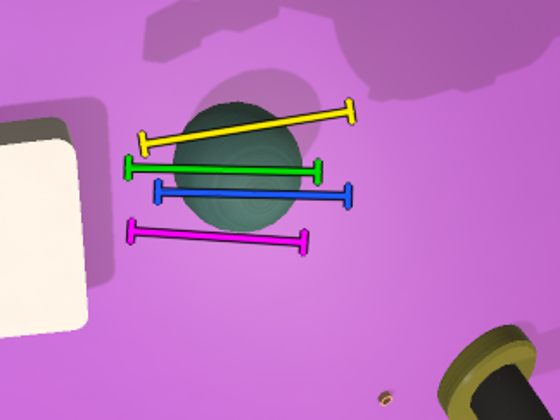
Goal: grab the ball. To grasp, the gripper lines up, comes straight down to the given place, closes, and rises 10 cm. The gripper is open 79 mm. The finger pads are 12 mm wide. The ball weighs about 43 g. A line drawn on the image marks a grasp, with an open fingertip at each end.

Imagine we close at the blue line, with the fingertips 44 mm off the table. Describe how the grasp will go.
It slips out of the fingers as they lift.
